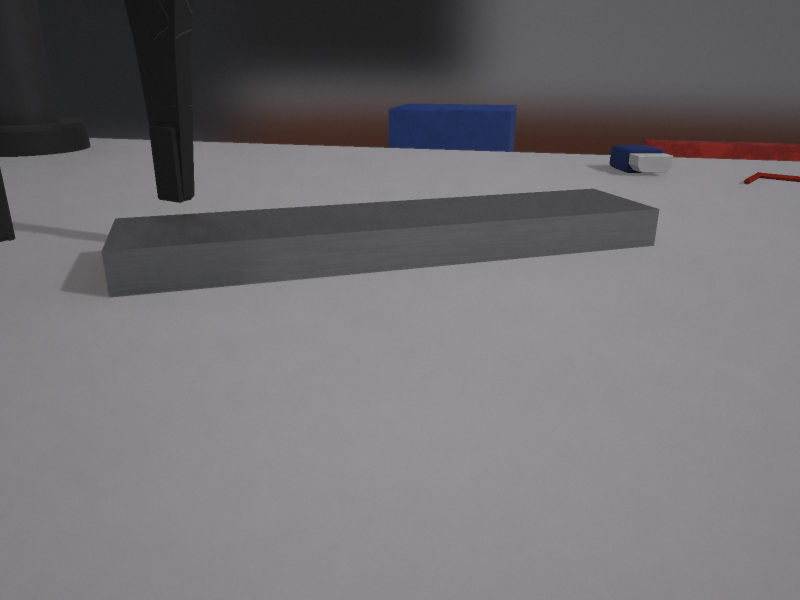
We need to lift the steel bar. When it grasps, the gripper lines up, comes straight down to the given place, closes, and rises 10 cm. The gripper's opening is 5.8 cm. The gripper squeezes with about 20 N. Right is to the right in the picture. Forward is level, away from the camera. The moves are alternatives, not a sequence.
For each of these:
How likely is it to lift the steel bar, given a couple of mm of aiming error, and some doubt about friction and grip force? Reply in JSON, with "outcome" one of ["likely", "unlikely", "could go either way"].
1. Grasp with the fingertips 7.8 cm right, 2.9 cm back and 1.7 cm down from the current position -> {"outcome": "unlikely"}
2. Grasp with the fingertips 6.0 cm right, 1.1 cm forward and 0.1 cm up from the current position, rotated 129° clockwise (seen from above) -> {"outcome": "unlikely"}
